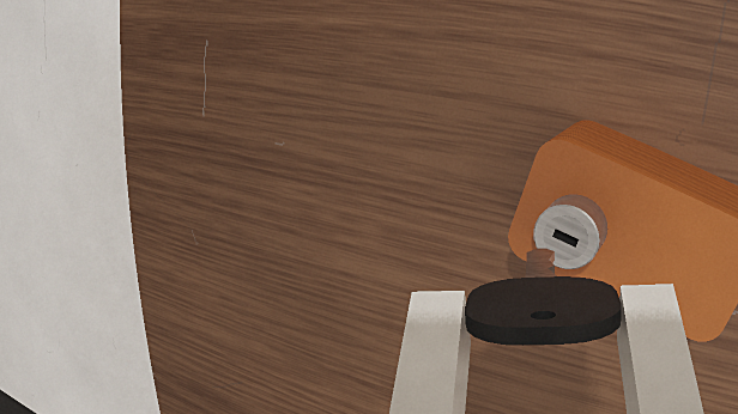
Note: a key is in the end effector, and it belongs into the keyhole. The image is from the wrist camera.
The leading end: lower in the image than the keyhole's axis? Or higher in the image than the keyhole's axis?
Higher
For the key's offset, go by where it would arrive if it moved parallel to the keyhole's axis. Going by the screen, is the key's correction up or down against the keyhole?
The correction is down on the screen.
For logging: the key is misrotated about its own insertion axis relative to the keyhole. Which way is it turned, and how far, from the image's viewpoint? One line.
counterclockwise 22.7 degrees
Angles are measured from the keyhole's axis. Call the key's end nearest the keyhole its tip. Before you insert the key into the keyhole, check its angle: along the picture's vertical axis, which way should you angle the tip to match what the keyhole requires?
Up
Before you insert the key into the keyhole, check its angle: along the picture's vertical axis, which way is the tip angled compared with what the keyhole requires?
Down
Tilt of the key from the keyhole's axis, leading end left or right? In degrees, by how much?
17.7° left
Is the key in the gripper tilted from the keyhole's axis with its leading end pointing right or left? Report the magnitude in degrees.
17.7° left
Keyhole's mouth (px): [565, 238]
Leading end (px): [541, 252]
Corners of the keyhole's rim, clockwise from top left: [555, 228], [579, 239], [575, 247], [552, 236]
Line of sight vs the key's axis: 14.9°
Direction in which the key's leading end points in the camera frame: [0.05, -0.26, 0.97]
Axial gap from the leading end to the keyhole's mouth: 28.8 mm
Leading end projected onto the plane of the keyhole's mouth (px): [575, 214]
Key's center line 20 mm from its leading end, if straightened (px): [509, 288]
